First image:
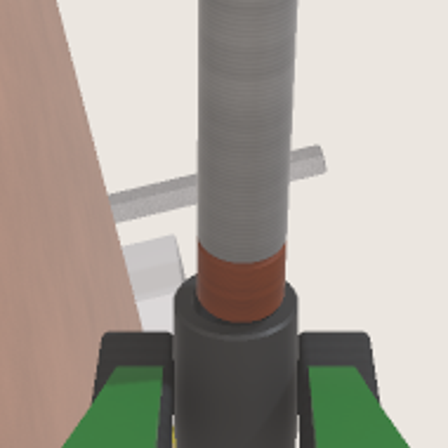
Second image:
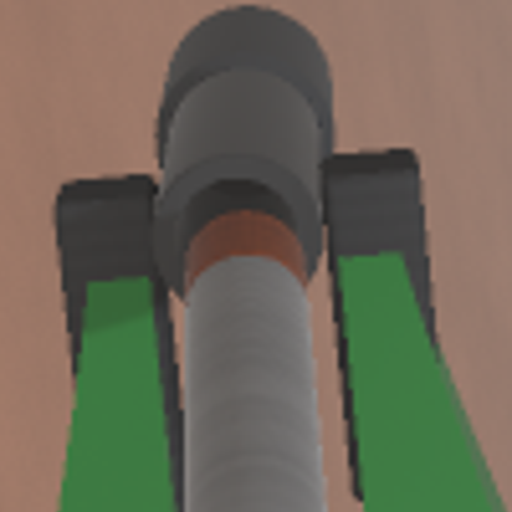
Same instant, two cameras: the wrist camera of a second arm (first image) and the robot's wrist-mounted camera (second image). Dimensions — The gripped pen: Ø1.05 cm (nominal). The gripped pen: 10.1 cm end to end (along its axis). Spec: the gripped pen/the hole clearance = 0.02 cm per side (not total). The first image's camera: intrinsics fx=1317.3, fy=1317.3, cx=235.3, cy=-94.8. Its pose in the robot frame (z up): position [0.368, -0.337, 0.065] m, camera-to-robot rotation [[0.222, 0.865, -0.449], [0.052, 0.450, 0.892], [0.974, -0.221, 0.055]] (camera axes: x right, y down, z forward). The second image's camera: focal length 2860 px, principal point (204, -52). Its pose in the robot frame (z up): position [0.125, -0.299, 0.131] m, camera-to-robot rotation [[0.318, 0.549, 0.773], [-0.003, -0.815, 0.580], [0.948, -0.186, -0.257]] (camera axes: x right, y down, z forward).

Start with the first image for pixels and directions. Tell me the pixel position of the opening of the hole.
(235, 298)
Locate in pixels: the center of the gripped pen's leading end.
(240, 295)
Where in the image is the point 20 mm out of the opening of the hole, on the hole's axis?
(235, 151)
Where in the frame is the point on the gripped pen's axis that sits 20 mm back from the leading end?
(243, 163)
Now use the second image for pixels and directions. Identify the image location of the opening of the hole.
(237, 237)
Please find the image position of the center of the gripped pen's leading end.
(245, 260)
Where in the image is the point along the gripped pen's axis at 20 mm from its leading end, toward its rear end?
(249, 365)
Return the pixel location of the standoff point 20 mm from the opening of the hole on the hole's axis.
(232, 301)
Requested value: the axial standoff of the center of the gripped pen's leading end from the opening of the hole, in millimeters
2
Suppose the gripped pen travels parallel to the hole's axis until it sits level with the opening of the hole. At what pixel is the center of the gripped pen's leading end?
(245, 256)
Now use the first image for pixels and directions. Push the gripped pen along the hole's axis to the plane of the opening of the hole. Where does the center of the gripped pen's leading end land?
(240, 307)
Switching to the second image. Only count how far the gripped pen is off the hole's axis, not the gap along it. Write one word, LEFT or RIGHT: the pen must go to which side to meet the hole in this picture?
LEFT
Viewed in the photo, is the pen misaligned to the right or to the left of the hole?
Right
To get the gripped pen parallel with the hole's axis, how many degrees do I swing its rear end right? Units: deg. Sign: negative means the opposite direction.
-2.7
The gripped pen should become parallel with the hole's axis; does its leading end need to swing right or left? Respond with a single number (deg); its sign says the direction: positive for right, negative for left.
2.7
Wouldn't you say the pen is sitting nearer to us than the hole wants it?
No
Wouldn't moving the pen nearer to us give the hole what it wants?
Yes
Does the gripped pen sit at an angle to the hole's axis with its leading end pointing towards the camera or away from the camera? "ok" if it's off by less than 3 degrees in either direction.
towards
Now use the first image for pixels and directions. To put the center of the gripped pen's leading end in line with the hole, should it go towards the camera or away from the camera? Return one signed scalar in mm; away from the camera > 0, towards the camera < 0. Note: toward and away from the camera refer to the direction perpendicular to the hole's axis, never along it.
2
